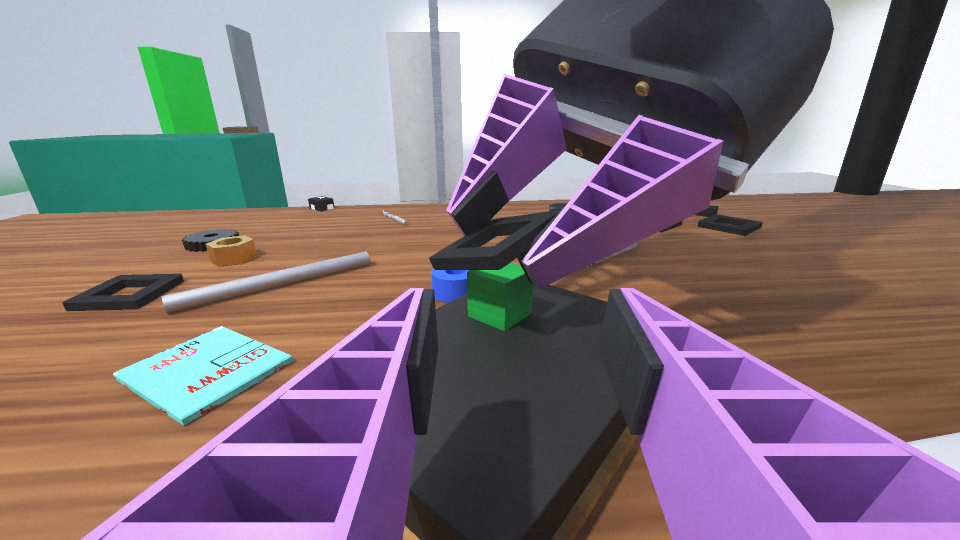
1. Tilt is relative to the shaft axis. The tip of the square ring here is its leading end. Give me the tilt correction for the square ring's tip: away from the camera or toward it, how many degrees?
Away from the camera, 2°
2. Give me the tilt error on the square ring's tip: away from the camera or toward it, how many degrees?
Toward the camera, 2°
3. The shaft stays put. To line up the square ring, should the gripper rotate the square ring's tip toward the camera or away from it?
Rotate the tip 2° away from the camera.
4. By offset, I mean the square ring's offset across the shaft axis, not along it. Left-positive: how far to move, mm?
-1.1 mm
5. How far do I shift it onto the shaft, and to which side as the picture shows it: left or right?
1.1 mm to the right
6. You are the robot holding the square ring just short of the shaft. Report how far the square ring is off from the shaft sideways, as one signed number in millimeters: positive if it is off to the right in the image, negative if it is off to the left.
-1.1 mm
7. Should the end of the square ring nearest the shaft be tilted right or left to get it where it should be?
left
